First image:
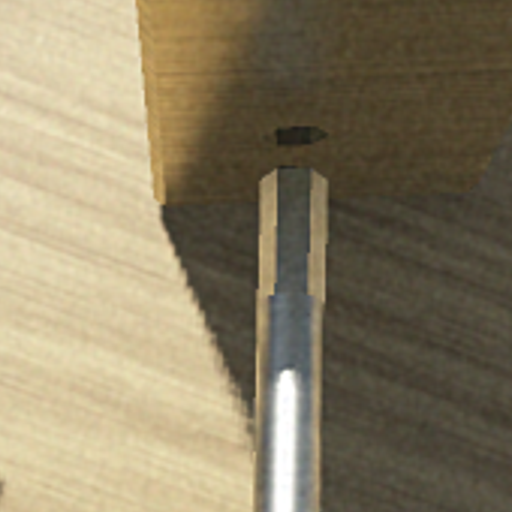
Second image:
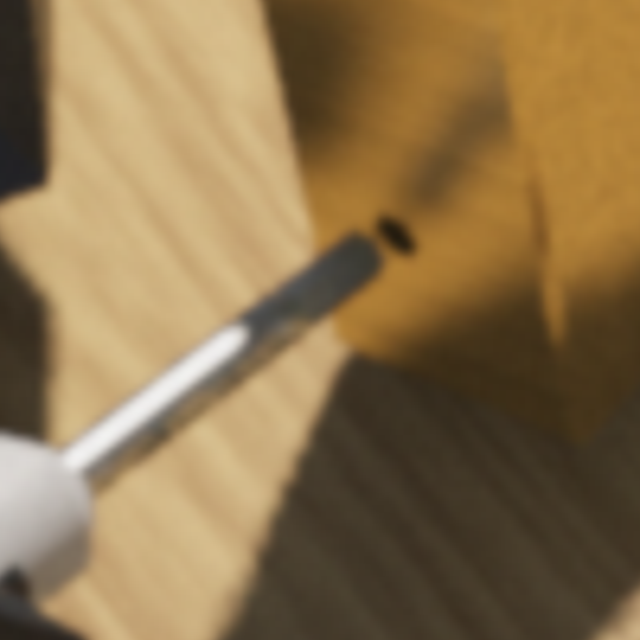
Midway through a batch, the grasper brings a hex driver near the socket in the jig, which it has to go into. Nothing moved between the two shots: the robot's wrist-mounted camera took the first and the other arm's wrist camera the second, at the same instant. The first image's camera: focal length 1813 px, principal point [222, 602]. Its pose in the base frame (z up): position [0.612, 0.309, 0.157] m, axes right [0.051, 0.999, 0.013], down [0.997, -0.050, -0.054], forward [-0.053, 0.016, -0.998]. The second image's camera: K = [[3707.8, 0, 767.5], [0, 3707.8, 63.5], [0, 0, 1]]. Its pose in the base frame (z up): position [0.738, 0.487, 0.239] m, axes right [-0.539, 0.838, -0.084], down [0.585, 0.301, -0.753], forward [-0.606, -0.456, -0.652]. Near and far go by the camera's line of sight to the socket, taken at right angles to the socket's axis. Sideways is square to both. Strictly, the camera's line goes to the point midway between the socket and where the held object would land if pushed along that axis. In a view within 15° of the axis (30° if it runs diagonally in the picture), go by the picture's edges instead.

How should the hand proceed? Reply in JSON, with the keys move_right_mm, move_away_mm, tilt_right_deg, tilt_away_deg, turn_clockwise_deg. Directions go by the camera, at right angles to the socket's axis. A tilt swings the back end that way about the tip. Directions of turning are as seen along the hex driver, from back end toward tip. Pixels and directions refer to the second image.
{"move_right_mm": 0.8, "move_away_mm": 0.5, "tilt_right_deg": 7, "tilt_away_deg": 1, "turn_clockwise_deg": 2}
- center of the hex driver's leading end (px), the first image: [294, 175]
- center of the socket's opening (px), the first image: [295, 136]
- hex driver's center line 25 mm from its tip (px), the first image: [286, 500]
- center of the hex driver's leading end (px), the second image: [368, 251]
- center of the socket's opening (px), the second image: [395, 236]
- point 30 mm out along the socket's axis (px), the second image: [174, 461]
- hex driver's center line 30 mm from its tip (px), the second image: [116, 444]
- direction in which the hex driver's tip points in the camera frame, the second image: [0.61, -0.49, 0.62]
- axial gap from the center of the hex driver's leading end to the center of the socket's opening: 3.3 mm
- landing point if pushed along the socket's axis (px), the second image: [391, 227]
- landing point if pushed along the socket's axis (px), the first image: [292, 133]
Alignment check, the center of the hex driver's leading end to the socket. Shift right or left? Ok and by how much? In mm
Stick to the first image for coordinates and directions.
right, 0.2 mm
